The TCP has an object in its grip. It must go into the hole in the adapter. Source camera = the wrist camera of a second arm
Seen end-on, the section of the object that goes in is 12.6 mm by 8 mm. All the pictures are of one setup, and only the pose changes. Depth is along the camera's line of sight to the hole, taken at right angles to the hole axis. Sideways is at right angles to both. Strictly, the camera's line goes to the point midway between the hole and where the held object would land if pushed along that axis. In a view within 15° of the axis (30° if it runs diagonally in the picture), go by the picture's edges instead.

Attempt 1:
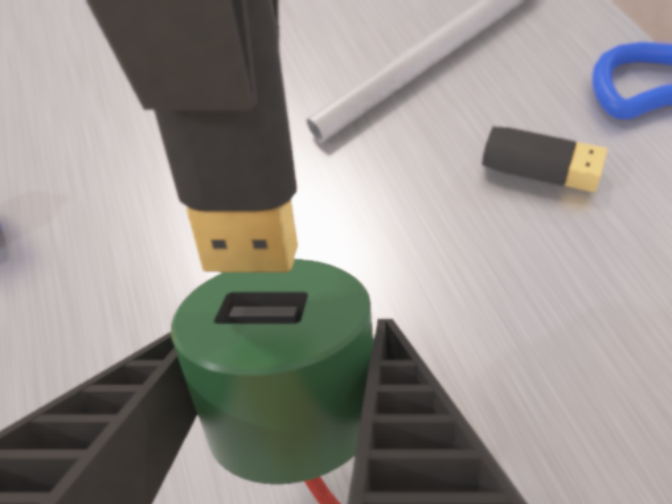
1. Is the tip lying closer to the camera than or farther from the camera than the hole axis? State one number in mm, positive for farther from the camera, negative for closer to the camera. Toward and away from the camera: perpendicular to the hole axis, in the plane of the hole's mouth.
0.0

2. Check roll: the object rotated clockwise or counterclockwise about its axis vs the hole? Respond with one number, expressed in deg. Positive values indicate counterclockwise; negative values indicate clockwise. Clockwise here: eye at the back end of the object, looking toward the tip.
0.0

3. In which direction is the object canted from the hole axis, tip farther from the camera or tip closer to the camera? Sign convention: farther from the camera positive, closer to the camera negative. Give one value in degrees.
0.0

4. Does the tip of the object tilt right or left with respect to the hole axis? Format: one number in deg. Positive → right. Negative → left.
0.0
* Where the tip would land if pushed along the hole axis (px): (262, 307)
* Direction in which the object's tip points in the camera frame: [0.00, 0.81, 0.59]

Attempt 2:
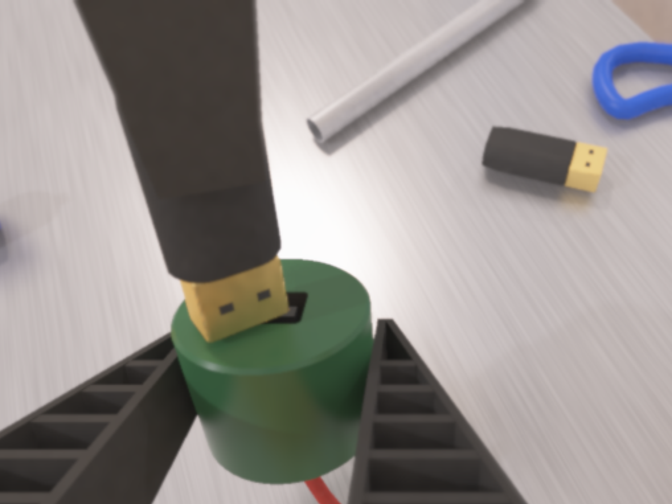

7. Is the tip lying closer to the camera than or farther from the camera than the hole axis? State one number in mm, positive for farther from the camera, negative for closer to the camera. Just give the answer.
-2.3

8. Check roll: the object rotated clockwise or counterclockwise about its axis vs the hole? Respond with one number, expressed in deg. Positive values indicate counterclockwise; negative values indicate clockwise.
37.4

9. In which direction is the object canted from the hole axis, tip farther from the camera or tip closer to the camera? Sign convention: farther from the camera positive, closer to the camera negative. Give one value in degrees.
0.0

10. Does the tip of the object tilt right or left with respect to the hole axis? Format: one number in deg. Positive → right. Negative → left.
0.0
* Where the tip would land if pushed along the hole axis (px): (241, 319)
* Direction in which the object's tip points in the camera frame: [0.00, 0.81, 0.59]

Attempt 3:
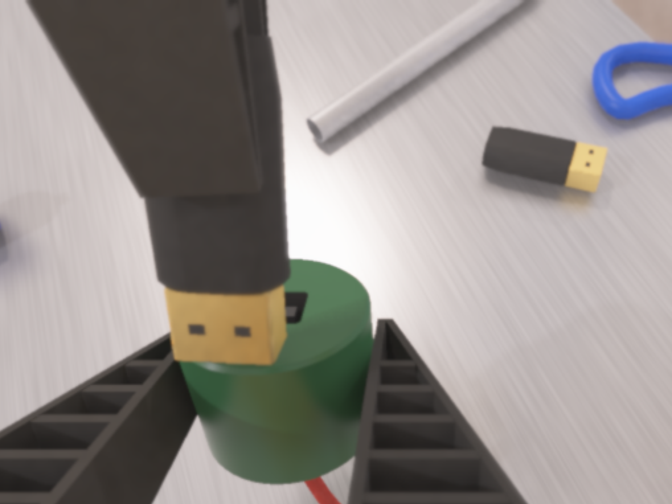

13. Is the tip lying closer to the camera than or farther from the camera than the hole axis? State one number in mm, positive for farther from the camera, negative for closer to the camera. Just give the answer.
-13.1

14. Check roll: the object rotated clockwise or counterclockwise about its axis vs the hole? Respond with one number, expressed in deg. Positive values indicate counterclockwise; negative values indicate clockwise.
-0.2

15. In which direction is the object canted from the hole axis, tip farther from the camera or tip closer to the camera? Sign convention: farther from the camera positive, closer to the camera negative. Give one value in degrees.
-8.8

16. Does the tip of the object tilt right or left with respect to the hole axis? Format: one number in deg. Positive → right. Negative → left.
-6.6
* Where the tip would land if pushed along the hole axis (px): (238, 367)
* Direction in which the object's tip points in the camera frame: [-0.05, 0.90, 0.43]

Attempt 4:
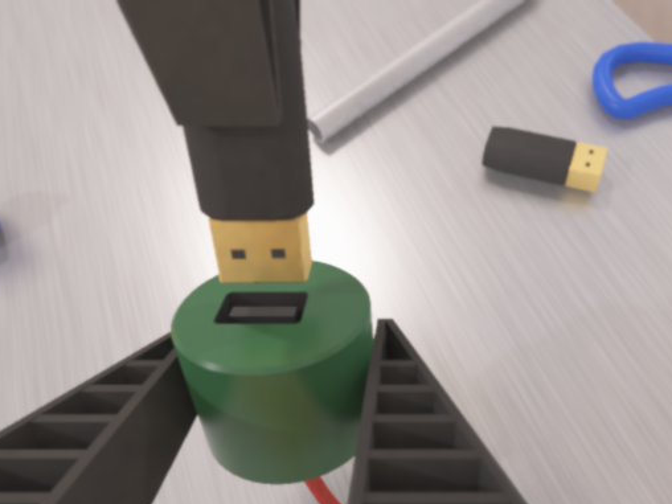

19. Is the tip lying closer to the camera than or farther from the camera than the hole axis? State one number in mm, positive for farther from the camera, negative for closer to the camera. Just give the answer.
0.3

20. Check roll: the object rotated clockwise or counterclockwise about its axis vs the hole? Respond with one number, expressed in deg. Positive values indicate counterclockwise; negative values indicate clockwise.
2.3

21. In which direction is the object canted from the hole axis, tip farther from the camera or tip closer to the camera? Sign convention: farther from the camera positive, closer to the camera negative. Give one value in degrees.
-4.8

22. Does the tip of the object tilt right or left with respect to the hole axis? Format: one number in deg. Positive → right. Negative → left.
-2.1
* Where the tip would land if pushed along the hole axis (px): (274, 304)
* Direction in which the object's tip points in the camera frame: [-0.01, 0.86, 0.52]

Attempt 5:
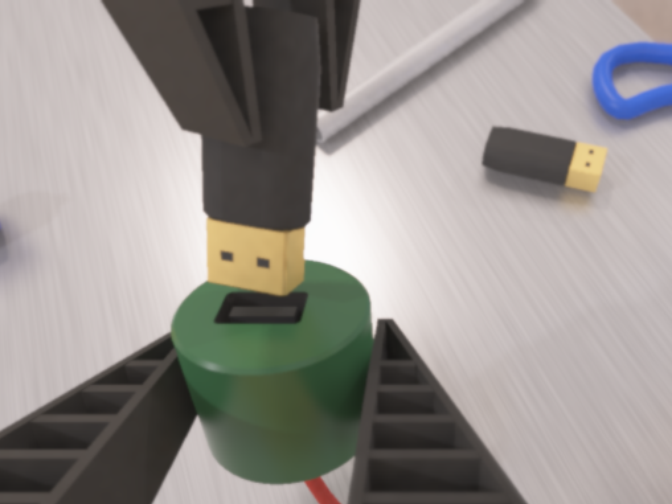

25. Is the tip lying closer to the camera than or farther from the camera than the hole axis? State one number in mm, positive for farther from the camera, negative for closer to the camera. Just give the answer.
1.8

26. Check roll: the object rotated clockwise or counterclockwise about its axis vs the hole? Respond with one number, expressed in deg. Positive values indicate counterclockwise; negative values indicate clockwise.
-11.1

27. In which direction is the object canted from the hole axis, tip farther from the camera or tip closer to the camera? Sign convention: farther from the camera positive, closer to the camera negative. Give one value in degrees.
-10.5

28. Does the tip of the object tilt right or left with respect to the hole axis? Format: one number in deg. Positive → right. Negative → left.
-11.4
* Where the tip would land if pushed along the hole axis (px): (260, 300)
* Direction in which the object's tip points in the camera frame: [-0.13, 0.91, 0.38]

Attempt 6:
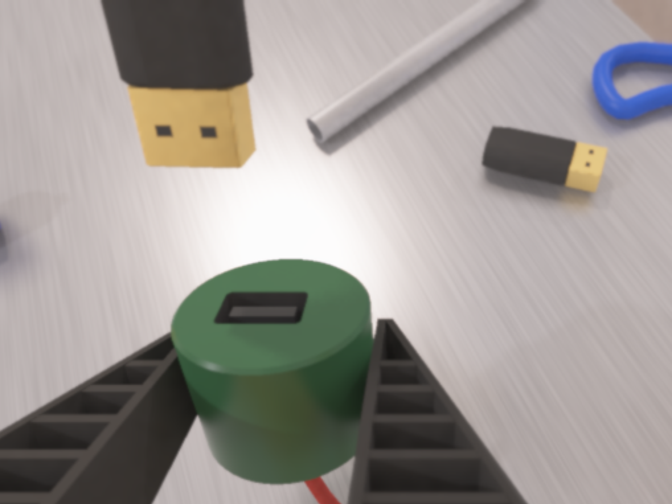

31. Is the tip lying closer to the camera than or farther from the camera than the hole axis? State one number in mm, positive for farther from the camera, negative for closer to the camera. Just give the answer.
3.8

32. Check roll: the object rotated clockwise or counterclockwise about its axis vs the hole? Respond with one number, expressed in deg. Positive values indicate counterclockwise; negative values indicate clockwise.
-0.4

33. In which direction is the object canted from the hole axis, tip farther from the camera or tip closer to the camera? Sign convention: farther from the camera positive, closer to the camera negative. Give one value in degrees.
-2.1

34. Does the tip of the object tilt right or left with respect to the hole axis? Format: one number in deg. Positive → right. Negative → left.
-2.4
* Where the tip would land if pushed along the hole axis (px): (236, 298)
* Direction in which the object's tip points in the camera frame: [-0.03, 0.83, 0.55]

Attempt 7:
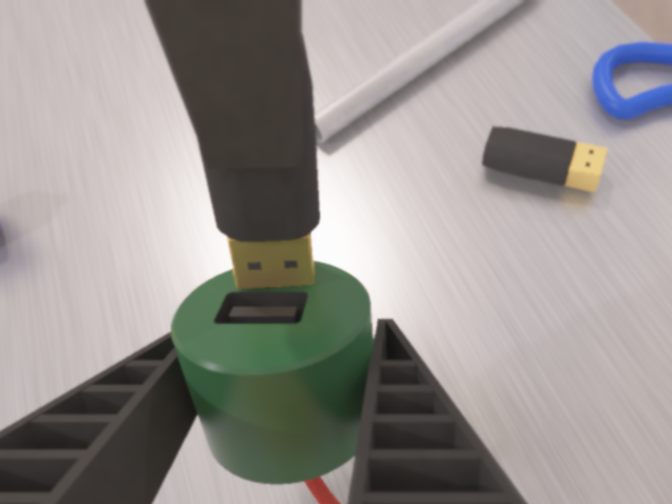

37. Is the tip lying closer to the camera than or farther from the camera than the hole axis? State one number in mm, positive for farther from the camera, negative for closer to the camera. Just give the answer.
8.2

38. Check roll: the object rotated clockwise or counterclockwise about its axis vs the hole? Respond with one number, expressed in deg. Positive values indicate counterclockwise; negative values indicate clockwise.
9.6

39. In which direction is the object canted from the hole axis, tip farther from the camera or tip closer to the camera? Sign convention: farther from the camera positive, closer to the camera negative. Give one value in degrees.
7.5

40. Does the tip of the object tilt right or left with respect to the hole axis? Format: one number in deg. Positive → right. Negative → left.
-1.5
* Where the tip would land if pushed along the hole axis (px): (277, 276)
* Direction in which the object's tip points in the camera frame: [-0.07, 0.73, 0.68]

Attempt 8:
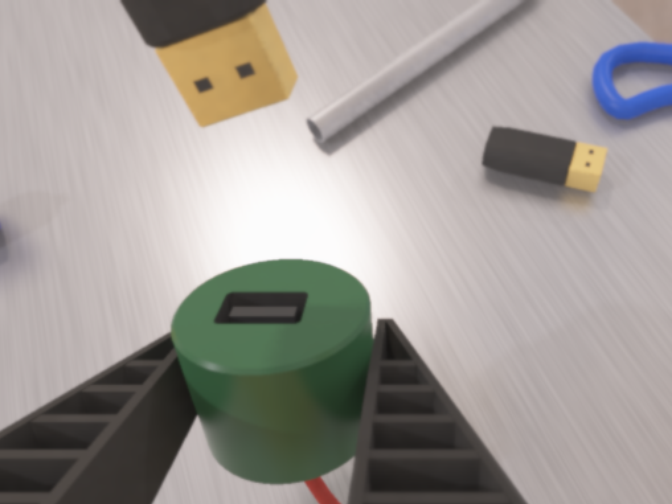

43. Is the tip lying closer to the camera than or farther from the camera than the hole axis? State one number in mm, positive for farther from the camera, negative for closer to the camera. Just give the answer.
2.3

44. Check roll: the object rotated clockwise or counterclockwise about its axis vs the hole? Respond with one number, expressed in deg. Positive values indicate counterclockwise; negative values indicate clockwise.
0.0

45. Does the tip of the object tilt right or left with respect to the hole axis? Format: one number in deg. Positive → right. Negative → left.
18.1
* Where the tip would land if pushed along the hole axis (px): (284, 295)
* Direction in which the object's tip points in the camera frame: [0.30, 0.71, 0.64]
